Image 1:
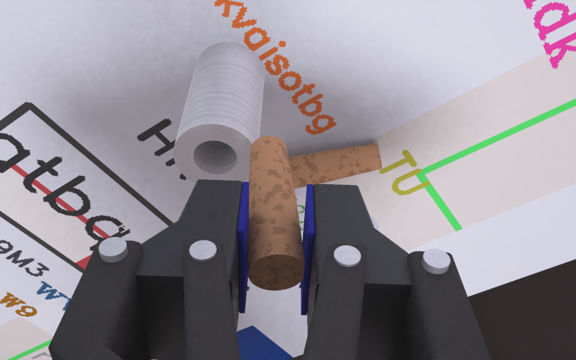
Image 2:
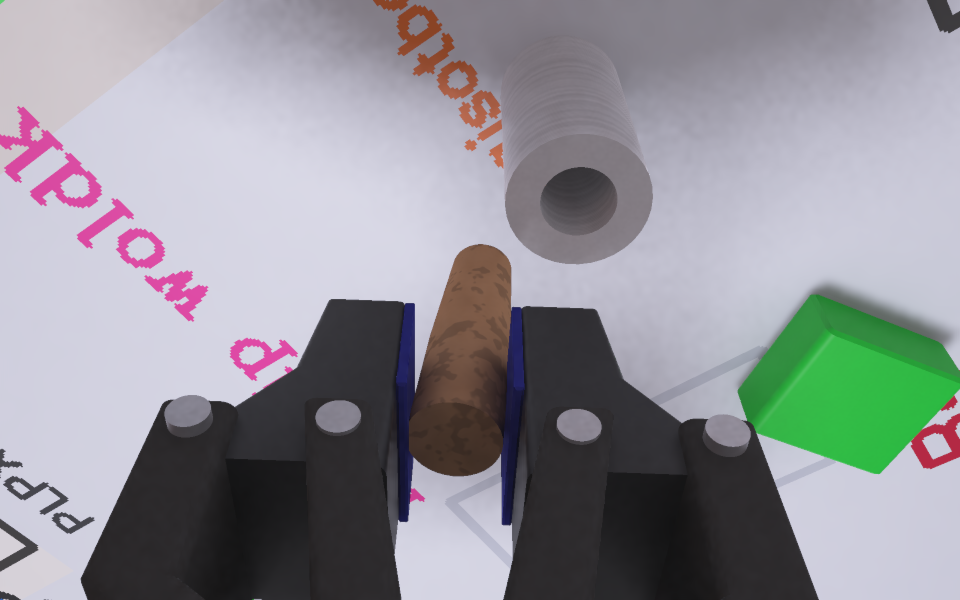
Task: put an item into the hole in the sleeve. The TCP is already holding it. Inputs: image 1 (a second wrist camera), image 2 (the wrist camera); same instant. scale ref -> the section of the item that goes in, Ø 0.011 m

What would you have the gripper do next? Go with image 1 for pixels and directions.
Tilt the item's rear end 5.0 degrees left, pivoting on its tip. Shift the item 13.3 mm left and 10.3 mm to the far side. Then push it straight in.
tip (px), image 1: [268, 149]
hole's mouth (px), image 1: [215, 157]
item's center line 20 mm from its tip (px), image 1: [272, 207]
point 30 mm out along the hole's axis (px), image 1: [200, 241]
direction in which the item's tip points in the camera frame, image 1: [-0.07, -0.68, 0.73]
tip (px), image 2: [482, 269]
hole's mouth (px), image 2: [578, 202]
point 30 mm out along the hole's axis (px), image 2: [598, 316]
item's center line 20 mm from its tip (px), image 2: [469, 347]
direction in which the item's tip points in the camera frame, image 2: [0.09, -0.56, 0.83]
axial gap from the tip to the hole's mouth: 6.4 mm
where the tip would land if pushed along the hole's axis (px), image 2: [482, 247]
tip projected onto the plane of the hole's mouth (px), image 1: [269, 134]

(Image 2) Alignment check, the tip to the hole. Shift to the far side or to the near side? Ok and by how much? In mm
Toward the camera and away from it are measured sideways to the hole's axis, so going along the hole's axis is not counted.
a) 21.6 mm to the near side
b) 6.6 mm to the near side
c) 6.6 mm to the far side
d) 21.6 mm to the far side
b

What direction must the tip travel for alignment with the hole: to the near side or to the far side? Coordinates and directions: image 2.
near side

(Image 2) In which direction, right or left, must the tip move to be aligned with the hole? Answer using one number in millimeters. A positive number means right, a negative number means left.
15.5

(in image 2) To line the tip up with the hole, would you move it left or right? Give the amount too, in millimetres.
right, 15.5 mm
